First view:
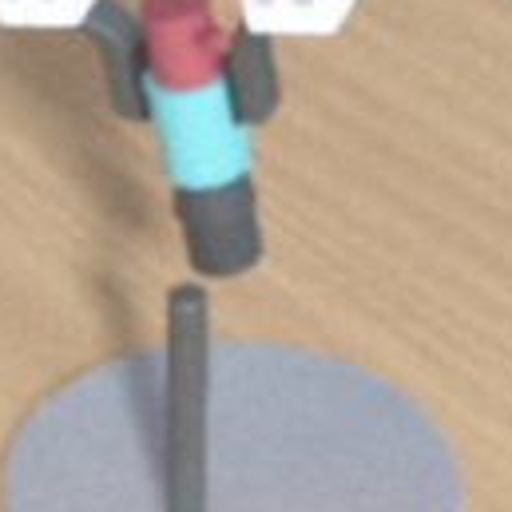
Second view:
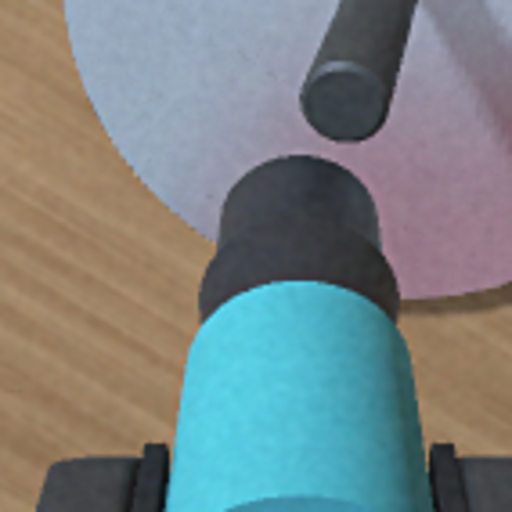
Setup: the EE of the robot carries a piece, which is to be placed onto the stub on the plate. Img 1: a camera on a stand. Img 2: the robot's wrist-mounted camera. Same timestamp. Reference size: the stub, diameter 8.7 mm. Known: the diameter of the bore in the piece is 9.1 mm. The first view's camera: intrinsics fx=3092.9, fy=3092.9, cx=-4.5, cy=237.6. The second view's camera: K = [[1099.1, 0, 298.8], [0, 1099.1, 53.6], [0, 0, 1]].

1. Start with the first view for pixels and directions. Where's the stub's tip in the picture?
[186, 293]
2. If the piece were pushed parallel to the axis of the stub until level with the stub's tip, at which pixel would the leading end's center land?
[226, 262]
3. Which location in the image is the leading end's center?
[226, 256]
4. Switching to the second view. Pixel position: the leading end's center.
[299, 224]
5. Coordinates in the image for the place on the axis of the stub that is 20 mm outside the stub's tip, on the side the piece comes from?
[305, 212]
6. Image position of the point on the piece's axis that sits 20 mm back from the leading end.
[299, 349]
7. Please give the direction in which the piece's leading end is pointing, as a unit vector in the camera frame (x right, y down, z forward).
[0.00, -0.38, 0.93]
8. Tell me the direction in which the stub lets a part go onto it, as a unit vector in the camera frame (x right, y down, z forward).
[0.19, -0.38, 0.91]
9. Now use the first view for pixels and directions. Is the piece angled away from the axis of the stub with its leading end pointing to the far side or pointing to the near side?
near side
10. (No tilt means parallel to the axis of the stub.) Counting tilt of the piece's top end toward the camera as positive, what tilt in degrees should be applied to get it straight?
3°
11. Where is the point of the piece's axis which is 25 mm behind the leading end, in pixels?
[205, 156]
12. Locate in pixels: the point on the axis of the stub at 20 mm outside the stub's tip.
[187, 215]
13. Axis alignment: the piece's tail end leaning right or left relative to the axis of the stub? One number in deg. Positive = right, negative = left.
-10
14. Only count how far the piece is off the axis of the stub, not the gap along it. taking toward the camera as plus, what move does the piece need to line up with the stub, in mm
+11 mm
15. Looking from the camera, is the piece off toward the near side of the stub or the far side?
Far side
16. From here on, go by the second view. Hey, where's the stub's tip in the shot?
[343, 105]
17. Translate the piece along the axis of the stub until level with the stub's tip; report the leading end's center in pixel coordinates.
[302, 216]
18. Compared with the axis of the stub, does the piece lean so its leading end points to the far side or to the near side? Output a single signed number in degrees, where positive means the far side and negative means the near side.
+4
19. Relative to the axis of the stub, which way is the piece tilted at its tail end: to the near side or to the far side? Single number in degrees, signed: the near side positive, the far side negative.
+4
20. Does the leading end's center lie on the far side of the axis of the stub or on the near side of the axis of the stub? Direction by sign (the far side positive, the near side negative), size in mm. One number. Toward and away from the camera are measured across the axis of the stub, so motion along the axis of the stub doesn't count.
+13
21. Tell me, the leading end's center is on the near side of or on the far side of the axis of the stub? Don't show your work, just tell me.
far side
